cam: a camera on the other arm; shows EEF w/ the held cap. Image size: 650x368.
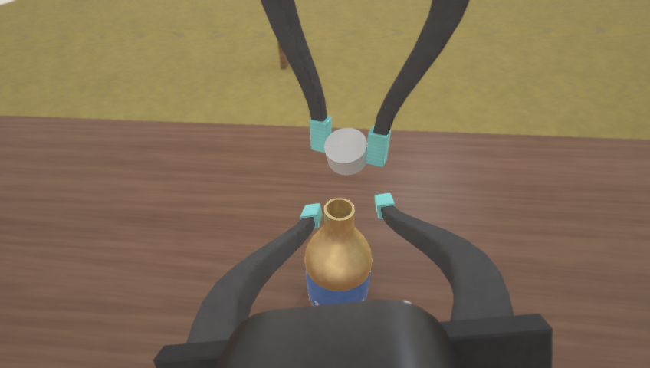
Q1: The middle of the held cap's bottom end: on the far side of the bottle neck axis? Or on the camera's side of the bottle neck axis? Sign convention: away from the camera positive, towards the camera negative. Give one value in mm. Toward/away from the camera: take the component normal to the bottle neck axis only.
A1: 19.2

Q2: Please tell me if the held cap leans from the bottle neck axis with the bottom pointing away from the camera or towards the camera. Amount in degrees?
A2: 19° away

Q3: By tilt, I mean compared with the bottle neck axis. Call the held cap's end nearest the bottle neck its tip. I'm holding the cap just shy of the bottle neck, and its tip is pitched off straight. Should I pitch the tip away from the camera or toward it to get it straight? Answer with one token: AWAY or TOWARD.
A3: TOWARD

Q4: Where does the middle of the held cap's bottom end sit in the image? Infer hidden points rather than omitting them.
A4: (347, 157)

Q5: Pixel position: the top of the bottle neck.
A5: (339, 208)

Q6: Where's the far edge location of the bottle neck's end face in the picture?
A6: (339, 197)

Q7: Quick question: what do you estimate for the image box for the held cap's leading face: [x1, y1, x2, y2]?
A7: [327, 141, 368, 175]

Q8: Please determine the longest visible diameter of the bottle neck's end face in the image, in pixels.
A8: 31

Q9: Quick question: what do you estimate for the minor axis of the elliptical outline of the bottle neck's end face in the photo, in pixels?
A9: 22

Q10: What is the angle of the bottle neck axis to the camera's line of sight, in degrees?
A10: 43

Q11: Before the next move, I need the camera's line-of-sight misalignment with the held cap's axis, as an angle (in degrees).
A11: 34

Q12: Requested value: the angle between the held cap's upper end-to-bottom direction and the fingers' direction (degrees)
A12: 21

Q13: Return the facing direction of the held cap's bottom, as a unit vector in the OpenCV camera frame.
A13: [0.18, 0.46, 0.87]

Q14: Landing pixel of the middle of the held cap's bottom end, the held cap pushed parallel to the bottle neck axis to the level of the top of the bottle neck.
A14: (346, 186)

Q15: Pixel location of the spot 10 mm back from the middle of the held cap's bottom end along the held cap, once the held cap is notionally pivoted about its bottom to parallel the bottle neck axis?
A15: (348, 143)

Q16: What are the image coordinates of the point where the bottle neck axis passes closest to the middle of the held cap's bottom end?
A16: (340, 179)
